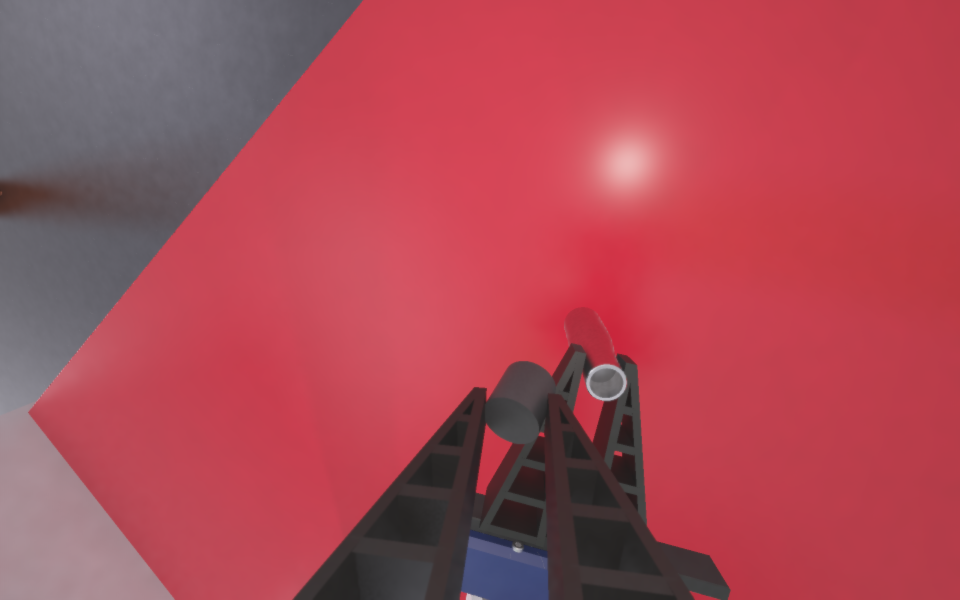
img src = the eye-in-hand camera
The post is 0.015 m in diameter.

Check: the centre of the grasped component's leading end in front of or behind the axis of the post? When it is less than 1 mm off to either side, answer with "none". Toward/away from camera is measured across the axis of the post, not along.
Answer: in front

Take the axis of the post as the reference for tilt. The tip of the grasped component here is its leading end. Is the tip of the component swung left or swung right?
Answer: It's swung right.

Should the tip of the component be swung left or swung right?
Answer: It should be swung left.

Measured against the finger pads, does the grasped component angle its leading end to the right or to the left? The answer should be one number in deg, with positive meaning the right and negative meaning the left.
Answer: 17

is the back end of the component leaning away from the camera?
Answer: yes

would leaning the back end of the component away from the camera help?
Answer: no

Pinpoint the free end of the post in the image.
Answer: (606, 383)

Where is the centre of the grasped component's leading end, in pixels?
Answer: (529, 382)

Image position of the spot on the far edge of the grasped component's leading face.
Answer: (536, 403)

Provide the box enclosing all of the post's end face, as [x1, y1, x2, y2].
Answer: [586, 365, 627, 401]

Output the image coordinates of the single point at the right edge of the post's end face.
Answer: (626, 380)

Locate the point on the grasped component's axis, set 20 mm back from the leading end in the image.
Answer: (510, 420)

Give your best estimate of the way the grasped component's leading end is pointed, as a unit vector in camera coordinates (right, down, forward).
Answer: [0.42, -0.46, 0.79]

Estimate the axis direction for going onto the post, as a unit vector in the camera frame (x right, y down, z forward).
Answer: [0.12, -0.26, 0.96]

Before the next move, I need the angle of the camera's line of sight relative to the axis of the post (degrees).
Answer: 28°

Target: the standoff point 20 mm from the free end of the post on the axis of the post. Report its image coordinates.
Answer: (617, 411)

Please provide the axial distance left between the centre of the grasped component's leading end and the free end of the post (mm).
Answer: 5.1 mm

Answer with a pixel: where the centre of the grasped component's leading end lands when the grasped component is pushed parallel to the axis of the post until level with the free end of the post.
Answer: (529, 376)
